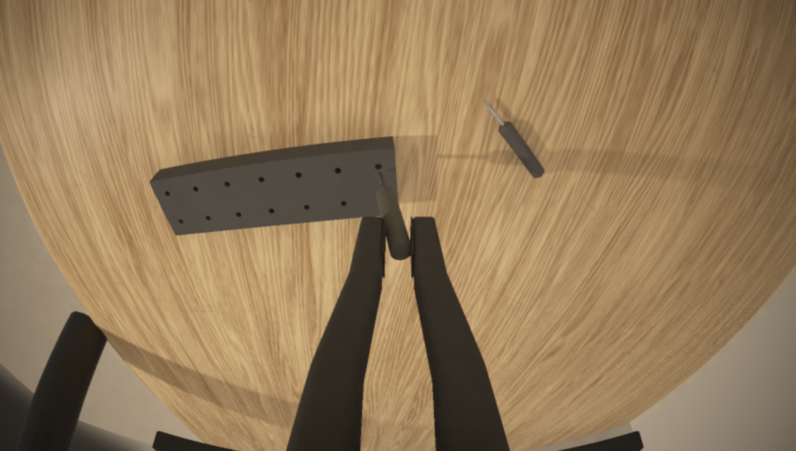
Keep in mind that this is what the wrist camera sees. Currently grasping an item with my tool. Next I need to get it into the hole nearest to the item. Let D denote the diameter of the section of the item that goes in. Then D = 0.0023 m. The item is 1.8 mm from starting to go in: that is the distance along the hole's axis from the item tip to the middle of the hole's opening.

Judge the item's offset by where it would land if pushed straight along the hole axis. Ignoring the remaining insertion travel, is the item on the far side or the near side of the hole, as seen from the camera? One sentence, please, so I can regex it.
It is on the far side.

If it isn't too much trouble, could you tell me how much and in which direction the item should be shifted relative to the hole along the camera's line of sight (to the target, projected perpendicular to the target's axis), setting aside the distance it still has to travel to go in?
2.0 mm toward the camera

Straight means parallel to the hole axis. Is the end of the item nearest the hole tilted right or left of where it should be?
left

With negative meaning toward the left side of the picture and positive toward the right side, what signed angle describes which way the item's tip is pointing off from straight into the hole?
-6°

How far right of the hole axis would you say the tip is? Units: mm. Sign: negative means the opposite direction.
0.4

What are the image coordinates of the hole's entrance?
(378, 166)

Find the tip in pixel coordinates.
(379, 171)

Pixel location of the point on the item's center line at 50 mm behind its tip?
(396, 234)

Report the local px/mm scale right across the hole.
1.9

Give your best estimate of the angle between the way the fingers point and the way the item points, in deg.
10°

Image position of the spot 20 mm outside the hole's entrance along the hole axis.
(379, 187)

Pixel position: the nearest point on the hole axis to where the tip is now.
(378, 168)

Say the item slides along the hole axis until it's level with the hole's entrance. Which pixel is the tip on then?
(379, 170)
